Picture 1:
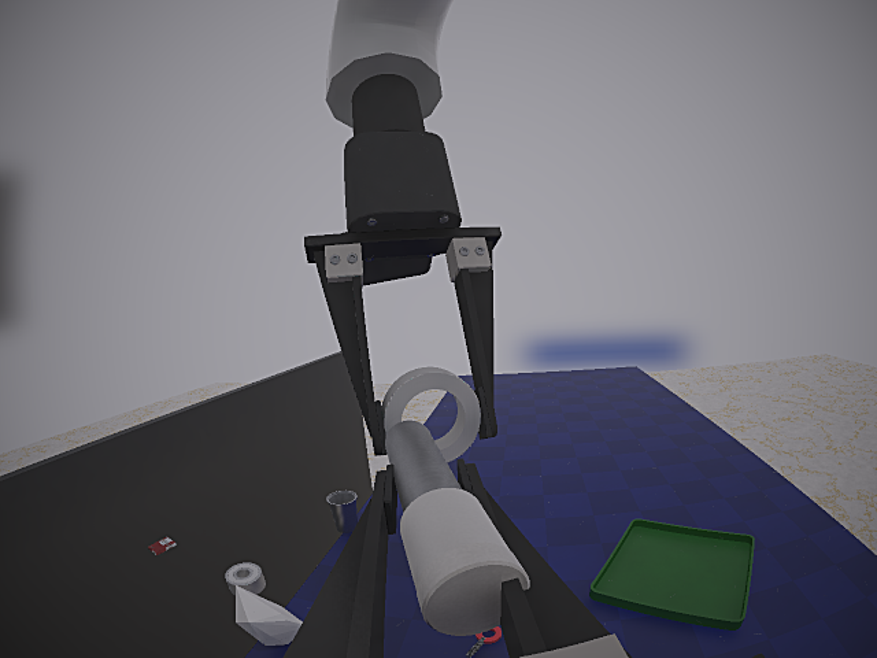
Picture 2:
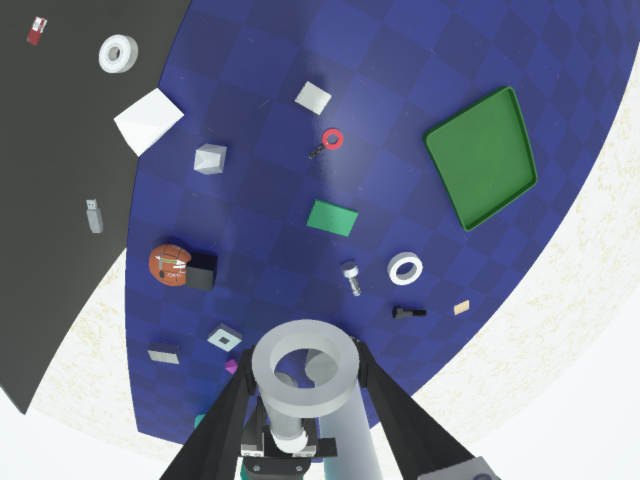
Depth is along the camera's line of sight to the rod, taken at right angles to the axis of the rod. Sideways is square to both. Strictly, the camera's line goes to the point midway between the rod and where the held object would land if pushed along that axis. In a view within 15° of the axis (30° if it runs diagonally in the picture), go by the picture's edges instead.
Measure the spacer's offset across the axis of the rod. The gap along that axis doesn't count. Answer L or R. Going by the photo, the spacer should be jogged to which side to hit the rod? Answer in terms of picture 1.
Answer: L
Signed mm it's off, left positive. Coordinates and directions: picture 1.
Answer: -13 mm
